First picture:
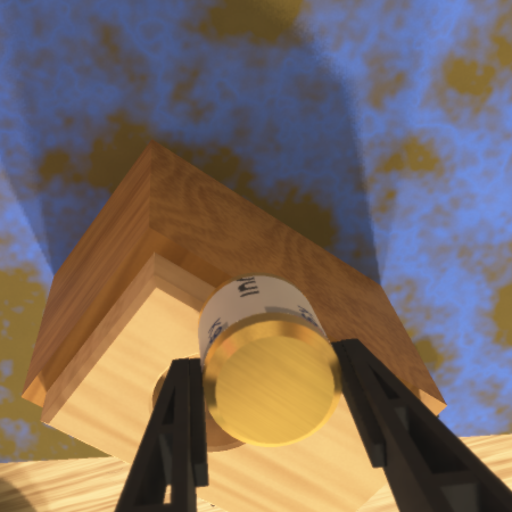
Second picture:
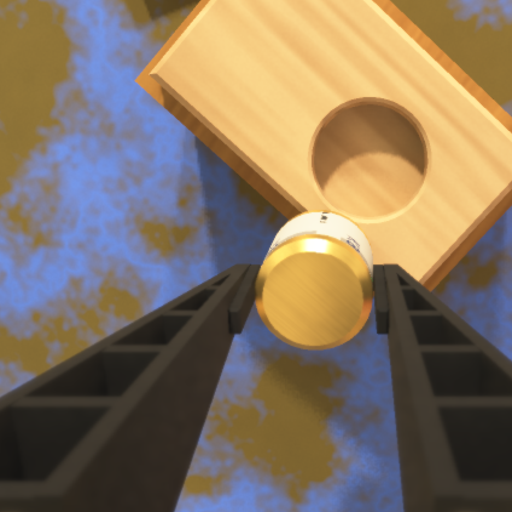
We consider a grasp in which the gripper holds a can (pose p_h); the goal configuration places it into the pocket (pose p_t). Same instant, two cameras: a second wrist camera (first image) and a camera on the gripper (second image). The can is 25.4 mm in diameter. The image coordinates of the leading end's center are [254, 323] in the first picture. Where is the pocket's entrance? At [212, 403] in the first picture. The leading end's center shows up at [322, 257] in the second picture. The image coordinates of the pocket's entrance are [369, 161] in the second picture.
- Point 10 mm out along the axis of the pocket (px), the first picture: [215, 434]
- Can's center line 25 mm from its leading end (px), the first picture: [271, 380]
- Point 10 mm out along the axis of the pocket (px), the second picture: [370, 160]
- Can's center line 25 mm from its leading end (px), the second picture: [314, 293]
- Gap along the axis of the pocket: 3 mm
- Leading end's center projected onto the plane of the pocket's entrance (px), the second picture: [323, 256]
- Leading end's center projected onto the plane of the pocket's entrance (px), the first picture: [253, 315]
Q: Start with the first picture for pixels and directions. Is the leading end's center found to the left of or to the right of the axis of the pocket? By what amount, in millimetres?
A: Right, 12 mm
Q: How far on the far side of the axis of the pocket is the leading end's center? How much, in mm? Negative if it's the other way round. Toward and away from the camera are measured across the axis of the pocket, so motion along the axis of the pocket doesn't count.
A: -23
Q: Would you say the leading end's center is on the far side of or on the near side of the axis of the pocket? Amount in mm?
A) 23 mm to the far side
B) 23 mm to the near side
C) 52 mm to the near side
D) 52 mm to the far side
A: B
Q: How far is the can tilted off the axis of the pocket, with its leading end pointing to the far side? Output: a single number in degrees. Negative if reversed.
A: 10.7
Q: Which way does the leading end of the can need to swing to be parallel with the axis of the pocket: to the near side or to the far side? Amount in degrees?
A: Near side, 10.7°
